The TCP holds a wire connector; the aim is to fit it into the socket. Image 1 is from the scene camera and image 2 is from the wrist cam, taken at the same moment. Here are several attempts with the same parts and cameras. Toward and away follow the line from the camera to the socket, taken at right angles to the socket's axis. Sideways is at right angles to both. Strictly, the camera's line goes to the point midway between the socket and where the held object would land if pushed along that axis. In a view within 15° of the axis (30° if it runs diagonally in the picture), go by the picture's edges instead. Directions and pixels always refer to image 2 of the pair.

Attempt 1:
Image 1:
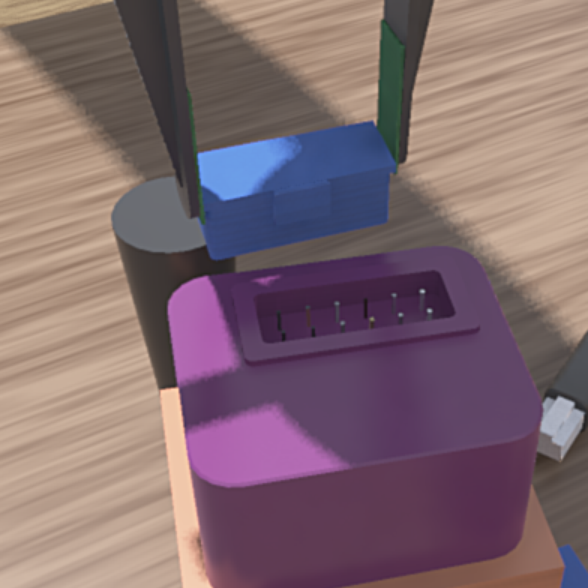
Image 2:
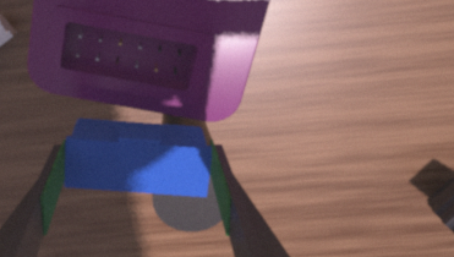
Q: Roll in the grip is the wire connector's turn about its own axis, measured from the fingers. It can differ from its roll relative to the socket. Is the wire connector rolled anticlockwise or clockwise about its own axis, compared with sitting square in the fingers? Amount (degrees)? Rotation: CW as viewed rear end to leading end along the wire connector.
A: clockwise, 4.7 degrees
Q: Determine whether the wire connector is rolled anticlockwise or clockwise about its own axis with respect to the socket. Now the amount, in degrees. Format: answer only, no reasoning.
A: anticlockwise, 6.2 degrees
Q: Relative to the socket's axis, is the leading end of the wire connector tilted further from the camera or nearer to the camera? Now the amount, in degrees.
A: further, 5.4 degrees
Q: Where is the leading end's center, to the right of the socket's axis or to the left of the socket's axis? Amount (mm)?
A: right, 5.6 mm
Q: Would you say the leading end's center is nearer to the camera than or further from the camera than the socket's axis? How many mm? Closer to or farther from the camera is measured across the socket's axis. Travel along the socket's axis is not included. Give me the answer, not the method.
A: further, 27.2 mm
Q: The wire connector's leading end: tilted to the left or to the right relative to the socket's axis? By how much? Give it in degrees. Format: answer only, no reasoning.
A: left, 1.0 degrees
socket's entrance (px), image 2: (128, 57)
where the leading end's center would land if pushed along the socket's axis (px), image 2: (138, 139)
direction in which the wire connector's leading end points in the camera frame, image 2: [0.00, -0.29, 0.96]

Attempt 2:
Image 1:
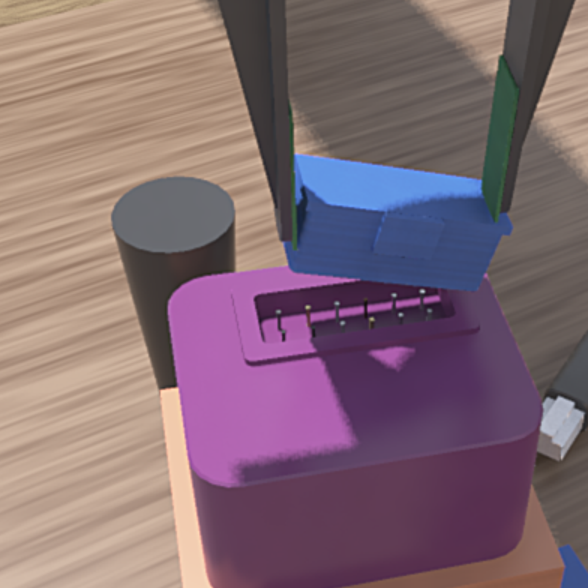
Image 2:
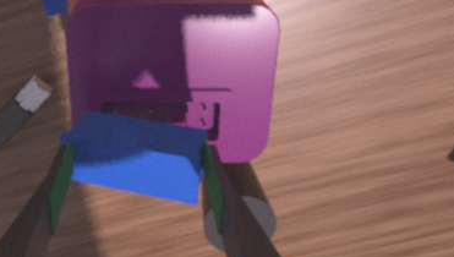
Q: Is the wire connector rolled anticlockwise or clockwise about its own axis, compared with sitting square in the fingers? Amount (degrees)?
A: clockwise, 0.7 degrees
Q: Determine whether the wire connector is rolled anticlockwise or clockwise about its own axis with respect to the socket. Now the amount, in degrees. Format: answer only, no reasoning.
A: clockwise, 0.8 degrees
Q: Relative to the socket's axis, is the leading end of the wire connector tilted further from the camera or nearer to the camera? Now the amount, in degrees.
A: nearer, 0.5 degrees
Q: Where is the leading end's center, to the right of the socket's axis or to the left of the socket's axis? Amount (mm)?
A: left, 5.1 mm
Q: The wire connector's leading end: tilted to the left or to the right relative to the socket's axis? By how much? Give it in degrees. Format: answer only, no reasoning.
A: right, 16.7 degrees
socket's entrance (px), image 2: (160, 122)
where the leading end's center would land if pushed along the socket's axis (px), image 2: (144, 122)
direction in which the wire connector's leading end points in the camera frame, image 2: [0.30, -0.40, 0.87]

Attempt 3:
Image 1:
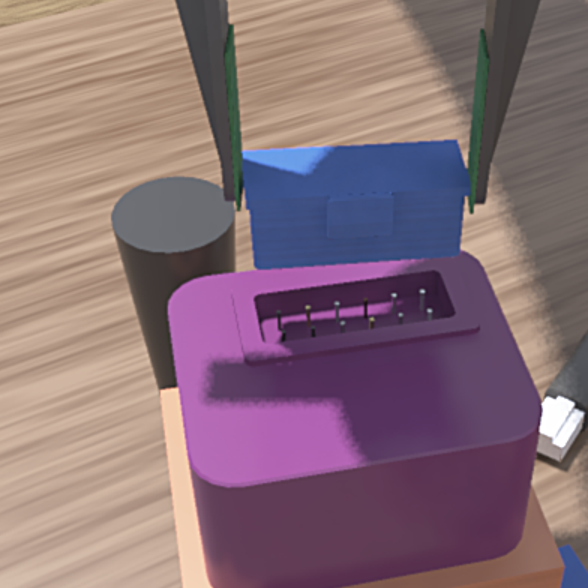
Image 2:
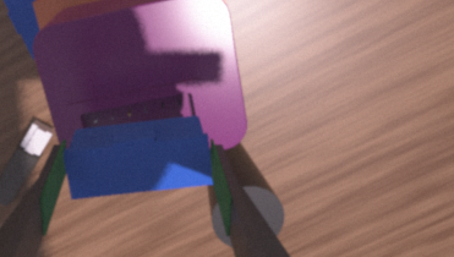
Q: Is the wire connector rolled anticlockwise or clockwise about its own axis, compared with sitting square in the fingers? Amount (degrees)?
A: anticlockwise, 7.0 degrees
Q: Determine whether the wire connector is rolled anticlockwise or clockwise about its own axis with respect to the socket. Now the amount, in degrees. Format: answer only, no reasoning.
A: clockwise, 4.7 degrees
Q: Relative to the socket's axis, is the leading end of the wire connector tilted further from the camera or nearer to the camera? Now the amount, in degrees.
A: nearer, 0.1 degrees
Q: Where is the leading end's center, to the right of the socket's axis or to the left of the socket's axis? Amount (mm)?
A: 0.0 mm
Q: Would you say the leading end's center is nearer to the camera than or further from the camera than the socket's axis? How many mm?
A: 0.0 mm
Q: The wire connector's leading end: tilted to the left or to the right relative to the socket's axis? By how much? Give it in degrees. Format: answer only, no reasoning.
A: right, 0.7 degrees
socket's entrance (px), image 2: (139, 122)
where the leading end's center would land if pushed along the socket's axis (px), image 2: (139, 122)
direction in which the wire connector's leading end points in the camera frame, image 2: [0.01, -0.29, 0.96]

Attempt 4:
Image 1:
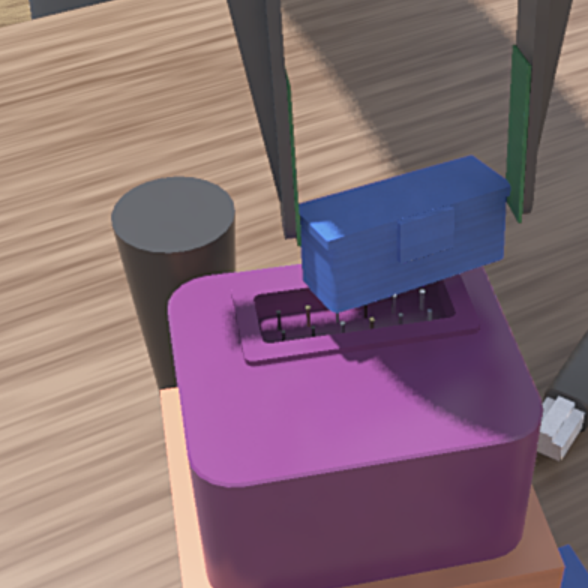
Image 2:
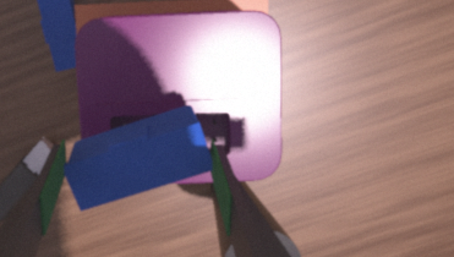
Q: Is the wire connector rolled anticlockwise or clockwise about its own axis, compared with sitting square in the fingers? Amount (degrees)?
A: anticlockwise, 19.2 degrees
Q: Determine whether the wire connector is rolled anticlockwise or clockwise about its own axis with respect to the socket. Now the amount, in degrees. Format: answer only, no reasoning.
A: anticlockwise, 16.8 degrees
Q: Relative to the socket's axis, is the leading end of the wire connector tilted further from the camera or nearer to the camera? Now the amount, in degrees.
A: nearer, 8.7 degrees
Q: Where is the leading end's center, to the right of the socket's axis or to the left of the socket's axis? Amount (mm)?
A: left, 10.2 mm
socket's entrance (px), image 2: (170, 135)
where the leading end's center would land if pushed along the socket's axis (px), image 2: (139, 136)
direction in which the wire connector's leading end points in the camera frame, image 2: [0.01, -0.29, 0.96]

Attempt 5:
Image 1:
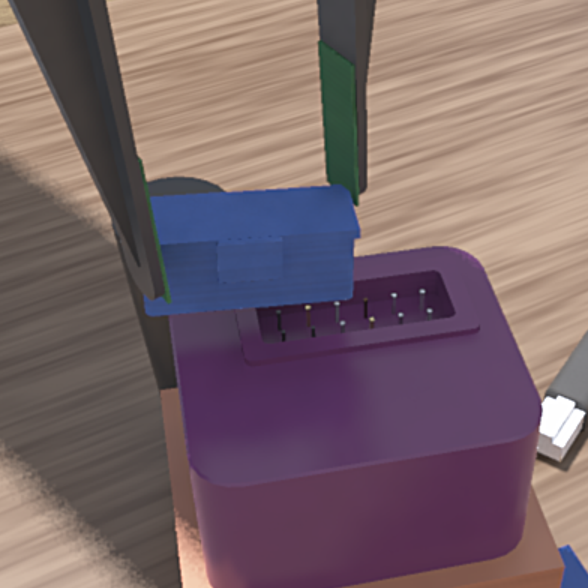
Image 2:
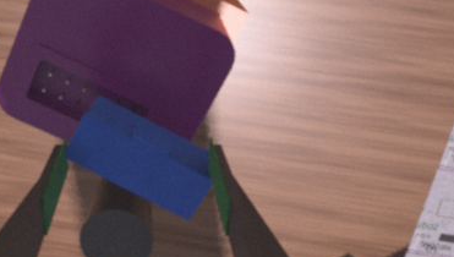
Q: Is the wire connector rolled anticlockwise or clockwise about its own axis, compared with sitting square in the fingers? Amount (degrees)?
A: clockwise, 27.1 degrees
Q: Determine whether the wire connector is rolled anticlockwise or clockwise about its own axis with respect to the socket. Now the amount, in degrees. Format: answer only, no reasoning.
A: clockwise, 2.0 degrees
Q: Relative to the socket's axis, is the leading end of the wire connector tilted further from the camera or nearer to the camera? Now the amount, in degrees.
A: nearer, 2.3 degrees
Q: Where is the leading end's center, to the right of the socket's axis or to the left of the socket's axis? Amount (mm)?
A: right, 20.7 mm
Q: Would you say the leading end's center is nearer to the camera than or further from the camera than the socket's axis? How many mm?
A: further, 3.2 mm
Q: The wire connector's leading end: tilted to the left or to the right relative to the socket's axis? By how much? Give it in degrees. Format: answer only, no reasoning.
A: right, 2.8 degrees
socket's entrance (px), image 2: (88, 103)
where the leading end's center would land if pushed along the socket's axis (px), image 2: (146, 129)
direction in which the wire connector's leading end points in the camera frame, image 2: [0.12, -0.33, 0.93]

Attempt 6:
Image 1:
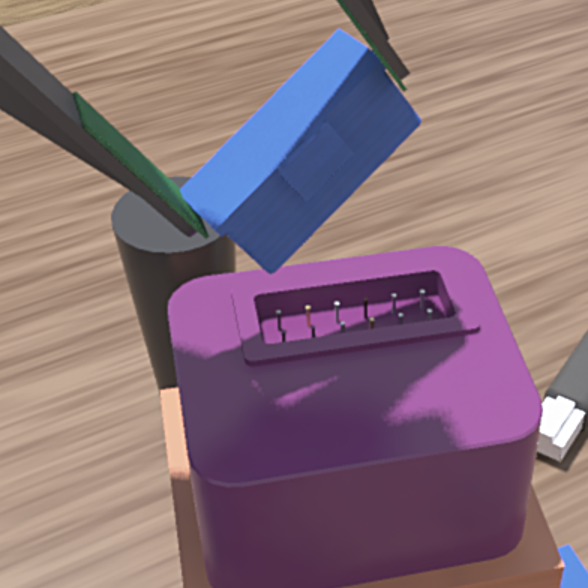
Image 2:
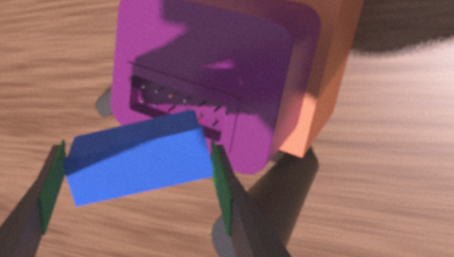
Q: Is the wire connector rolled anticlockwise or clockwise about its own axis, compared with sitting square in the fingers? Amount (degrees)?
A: anticlockwise, 13.9 degrees
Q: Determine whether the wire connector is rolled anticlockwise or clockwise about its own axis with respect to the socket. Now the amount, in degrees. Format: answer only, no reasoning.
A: anticlockwise, 21.4 degrees
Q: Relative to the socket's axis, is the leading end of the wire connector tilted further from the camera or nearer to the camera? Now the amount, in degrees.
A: further, 26.1 degrees
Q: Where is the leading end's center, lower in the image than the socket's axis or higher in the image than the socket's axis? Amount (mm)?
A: lower, 3.6 mm
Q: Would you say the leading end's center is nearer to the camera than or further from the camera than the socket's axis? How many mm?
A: nearer, 3.1 mm
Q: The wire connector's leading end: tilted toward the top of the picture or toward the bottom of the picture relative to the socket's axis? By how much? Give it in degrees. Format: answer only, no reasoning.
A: up, 19.2 degrees
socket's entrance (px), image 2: (174, 107)
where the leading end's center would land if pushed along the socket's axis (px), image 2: (185, 111)
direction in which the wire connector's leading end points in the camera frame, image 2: [0.01, -0.29, 0.96]
